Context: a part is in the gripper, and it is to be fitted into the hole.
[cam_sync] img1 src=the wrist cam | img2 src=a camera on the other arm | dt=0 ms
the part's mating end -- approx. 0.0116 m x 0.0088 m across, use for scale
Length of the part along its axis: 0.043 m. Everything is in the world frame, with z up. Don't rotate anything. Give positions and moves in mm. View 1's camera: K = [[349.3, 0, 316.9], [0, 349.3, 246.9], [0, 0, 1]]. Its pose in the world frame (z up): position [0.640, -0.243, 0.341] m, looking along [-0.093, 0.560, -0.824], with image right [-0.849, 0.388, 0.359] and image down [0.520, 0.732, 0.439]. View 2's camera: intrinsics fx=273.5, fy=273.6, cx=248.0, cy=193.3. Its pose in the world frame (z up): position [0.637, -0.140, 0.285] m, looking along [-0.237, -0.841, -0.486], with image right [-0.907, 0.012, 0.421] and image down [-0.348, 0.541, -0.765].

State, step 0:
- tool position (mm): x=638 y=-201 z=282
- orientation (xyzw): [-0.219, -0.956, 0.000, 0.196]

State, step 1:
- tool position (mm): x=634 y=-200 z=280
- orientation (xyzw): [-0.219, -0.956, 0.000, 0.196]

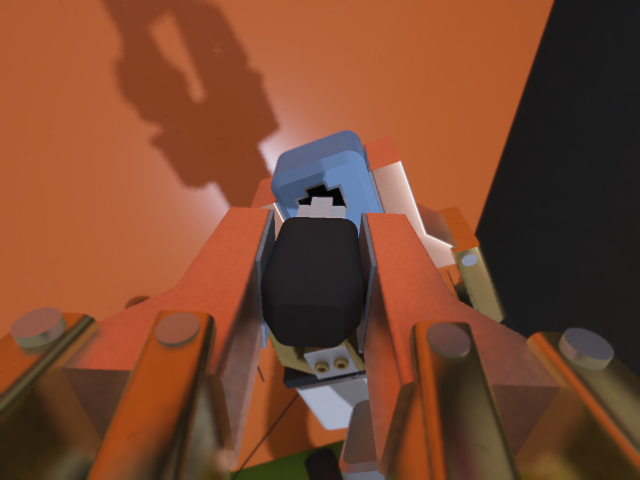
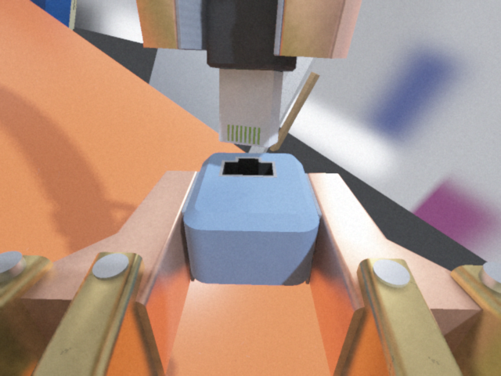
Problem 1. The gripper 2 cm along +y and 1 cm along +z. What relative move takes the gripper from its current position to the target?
x=0 y=20 z=10
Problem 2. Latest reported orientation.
[-0.219, -0.956, 0.000, 0.196]
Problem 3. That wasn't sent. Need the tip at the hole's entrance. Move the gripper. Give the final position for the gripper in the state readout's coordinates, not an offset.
x=631 y=-200 z=274
